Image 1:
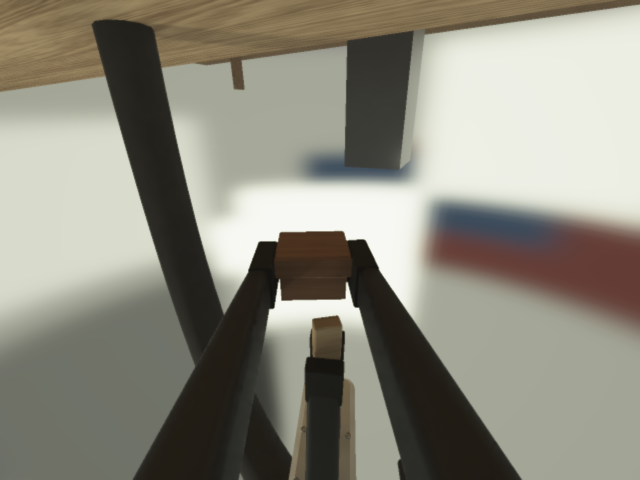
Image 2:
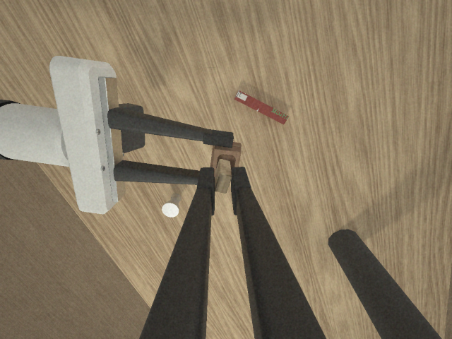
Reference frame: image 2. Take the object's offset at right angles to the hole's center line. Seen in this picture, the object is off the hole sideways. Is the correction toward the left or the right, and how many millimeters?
Toward the right, 3 mm
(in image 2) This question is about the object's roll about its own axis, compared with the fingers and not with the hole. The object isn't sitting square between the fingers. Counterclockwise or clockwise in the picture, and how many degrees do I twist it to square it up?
Counterclockwise, 17°
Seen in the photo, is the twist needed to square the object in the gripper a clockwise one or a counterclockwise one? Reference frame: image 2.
It's a counterclockwise twist.
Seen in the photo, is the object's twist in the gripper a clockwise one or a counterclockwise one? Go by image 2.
It's a clockwise twist.
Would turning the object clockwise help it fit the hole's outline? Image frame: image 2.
No.
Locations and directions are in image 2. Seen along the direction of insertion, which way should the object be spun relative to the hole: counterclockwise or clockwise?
It should be spun counterclockwise.
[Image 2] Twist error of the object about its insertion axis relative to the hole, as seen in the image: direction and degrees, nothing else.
clockwise 9°
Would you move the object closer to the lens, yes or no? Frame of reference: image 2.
No
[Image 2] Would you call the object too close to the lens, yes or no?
Yes
